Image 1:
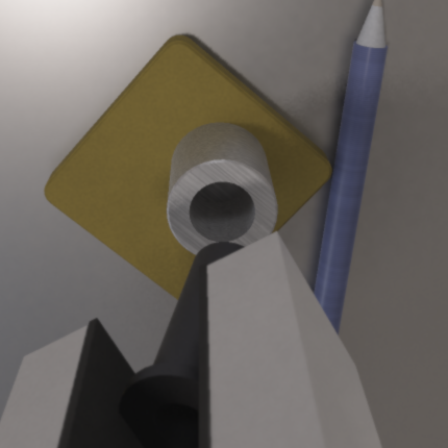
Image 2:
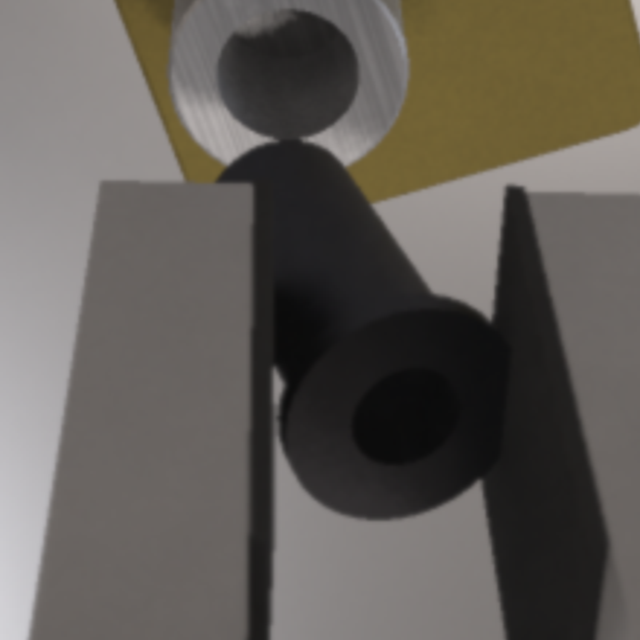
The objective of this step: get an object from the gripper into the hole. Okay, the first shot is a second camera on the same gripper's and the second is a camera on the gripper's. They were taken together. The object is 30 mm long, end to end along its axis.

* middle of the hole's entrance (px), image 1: [222, 212]
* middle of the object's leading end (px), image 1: [229, 273]
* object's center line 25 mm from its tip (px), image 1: [191, 396]
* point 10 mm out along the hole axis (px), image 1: [224, 237]
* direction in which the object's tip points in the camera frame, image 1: [0.25, -0.40, 0.88]
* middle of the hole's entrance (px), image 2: [288, 75]
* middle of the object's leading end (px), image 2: [279, 210]
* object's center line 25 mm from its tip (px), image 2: [383, 379]
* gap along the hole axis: 23.8 mm
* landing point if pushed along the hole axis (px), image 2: [278, 81]
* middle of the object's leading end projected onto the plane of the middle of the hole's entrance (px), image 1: [224, 207]
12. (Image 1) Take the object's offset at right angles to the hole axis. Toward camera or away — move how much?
0.9 mm away from the camera.
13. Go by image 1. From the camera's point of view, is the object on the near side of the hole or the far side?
The near side.
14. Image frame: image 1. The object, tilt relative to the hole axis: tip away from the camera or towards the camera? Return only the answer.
towards
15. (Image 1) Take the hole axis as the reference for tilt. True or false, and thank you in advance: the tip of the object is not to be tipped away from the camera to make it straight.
False
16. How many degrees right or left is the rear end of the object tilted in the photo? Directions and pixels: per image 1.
14.1° left.
